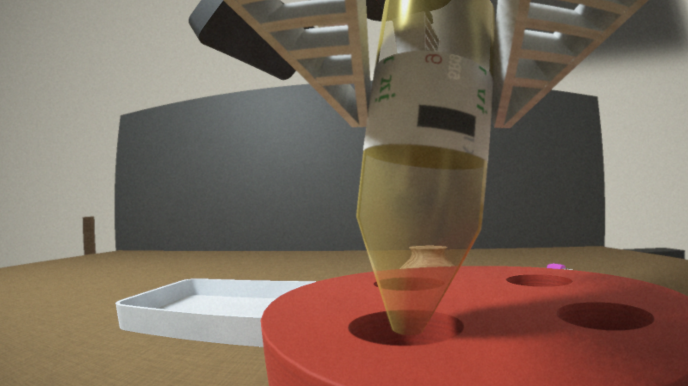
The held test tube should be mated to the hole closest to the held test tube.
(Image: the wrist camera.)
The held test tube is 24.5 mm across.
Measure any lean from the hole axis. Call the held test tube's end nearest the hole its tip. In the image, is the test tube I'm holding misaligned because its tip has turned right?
No

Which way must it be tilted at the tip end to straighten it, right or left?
right

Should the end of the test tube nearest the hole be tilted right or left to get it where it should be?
right

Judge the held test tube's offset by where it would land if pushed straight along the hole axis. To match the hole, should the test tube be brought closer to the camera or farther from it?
Farther
